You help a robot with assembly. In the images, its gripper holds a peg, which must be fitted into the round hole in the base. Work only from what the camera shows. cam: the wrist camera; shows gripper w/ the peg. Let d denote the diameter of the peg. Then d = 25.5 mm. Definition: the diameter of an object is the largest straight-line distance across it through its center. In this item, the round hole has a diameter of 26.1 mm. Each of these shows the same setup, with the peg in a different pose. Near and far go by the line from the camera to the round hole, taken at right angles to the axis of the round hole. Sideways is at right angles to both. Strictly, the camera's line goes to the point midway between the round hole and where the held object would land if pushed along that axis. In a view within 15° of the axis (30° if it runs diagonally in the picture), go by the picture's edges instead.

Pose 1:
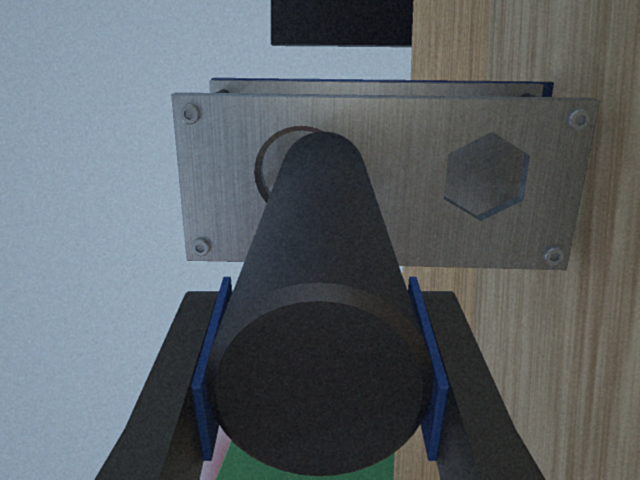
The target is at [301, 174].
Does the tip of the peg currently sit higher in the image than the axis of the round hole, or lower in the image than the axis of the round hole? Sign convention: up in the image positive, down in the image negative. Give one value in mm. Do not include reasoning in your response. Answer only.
1
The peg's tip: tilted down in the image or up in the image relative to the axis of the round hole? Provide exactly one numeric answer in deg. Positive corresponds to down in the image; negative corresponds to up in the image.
2
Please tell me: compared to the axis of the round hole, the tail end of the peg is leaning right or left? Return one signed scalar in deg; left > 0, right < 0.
-2
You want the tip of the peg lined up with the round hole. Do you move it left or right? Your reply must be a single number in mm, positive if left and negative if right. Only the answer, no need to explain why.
7
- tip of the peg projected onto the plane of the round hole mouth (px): [323, 172]

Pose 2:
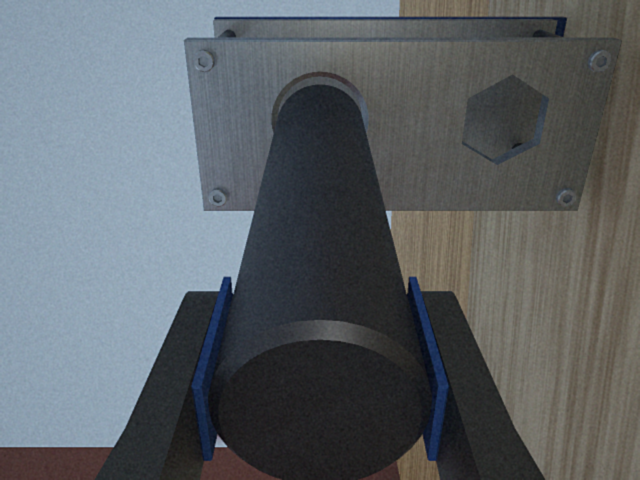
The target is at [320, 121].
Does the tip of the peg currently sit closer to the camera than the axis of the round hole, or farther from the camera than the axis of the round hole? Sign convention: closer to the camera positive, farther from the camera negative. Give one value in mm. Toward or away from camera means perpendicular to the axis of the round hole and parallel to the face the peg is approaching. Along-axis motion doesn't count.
0
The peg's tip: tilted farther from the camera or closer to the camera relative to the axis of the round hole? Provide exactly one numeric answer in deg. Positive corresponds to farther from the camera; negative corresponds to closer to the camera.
0
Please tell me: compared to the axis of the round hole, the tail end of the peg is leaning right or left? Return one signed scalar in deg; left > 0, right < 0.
0
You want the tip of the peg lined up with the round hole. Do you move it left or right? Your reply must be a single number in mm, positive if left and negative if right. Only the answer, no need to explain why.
0
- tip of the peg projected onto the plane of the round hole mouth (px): [320, 121]

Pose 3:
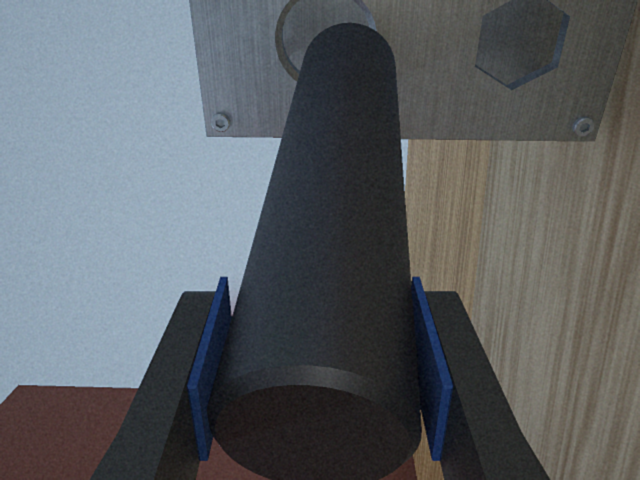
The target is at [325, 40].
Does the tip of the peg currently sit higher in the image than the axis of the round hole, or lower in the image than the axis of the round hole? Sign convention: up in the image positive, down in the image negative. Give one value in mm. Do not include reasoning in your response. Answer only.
-4
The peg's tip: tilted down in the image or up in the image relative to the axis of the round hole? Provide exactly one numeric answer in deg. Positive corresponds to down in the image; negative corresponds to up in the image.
-6
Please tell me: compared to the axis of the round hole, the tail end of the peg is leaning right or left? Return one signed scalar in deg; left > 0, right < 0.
3
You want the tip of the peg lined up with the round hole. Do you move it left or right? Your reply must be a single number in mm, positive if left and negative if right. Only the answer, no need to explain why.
7
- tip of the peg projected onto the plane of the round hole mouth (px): [348, 56]

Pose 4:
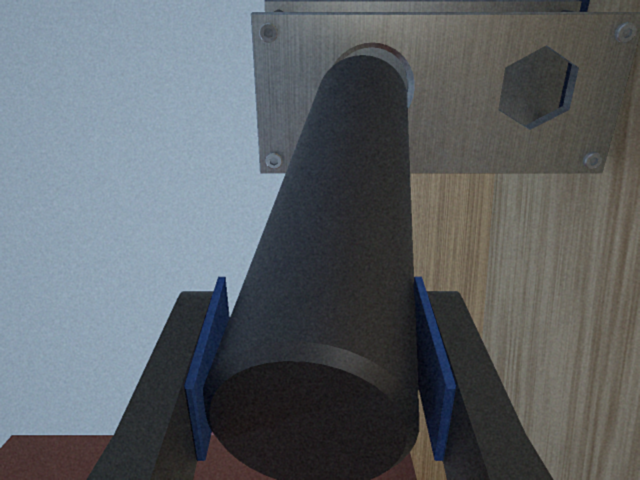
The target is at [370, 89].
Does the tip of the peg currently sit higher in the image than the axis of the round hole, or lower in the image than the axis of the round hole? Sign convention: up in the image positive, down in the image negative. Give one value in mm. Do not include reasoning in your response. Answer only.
3
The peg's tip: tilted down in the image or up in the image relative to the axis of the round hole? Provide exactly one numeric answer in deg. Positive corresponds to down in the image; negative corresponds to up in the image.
-6
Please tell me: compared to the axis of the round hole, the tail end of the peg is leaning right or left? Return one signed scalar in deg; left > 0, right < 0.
7
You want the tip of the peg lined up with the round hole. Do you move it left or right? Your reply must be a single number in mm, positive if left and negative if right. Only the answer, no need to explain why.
-5
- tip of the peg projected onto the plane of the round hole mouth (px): [356, 78]

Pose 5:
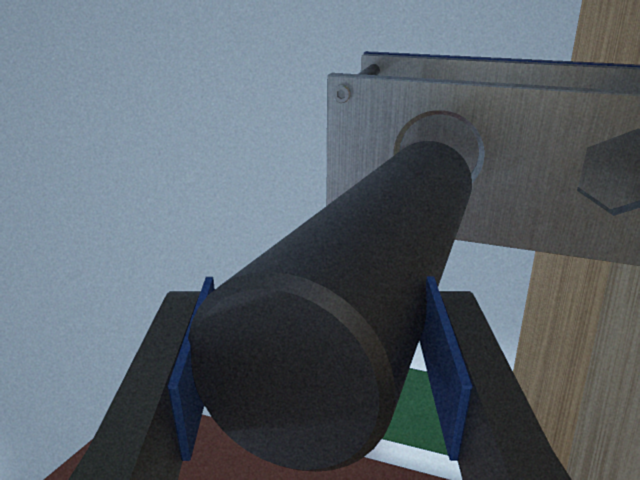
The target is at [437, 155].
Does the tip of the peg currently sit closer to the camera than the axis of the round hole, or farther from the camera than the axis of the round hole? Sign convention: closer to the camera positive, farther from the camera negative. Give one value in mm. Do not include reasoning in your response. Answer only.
-2
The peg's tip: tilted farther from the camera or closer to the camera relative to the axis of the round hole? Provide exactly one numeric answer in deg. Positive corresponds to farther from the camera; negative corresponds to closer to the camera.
8
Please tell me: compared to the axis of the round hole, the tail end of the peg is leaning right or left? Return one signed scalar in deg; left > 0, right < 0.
4
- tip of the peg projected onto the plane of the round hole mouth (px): [437, 160]

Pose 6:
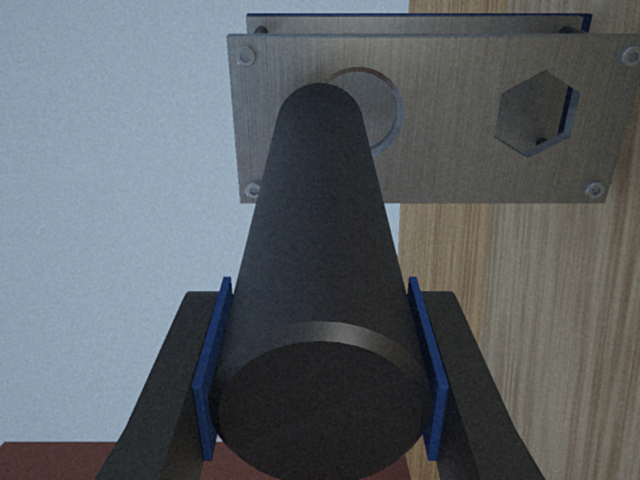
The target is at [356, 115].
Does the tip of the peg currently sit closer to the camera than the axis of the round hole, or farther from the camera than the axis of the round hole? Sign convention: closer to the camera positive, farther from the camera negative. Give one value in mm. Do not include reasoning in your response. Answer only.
1
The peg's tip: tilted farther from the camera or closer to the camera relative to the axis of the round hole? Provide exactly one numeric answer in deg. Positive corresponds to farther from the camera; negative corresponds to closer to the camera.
0
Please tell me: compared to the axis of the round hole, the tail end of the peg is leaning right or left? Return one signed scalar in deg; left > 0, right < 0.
0
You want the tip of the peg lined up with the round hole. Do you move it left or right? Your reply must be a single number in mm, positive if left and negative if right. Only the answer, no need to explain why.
-11
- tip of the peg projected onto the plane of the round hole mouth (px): [320, 115]

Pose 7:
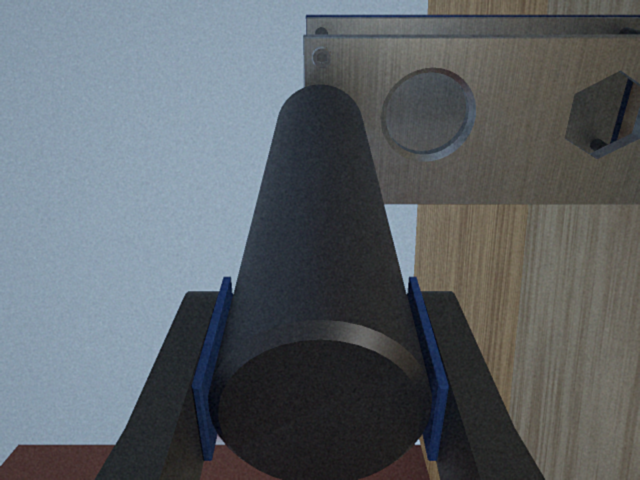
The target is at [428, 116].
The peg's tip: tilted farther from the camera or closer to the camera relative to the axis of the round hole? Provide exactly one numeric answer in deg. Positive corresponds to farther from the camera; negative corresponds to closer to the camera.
0
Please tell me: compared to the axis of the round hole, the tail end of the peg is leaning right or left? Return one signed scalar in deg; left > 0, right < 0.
0
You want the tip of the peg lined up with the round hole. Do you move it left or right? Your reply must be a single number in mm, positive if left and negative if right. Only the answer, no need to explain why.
-32
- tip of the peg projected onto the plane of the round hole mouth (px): [320, 117]

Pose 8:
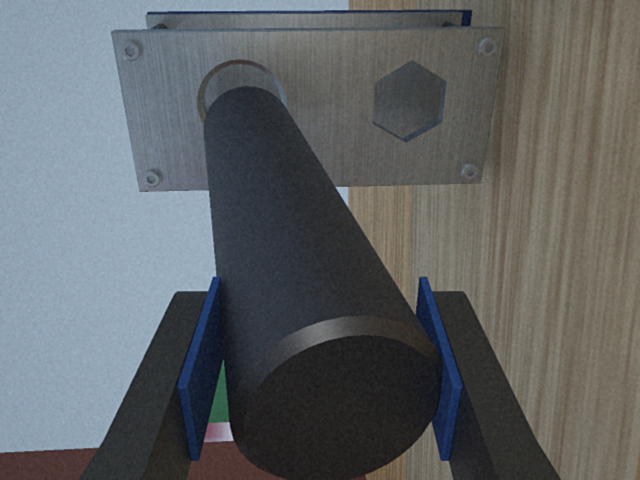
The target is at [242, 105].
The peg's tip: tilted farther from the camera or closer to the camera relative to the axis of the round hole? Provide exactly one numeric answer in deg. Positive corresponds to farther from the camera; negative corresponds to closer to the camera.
2
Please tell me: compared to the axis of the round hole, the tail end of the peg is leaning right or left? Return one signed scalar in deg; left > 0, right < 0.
-8
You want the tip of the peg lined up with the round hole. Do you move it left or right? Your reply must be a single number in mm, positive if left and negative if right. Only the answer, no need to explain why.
3
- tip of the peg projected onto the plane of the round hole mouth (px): [252, 106]
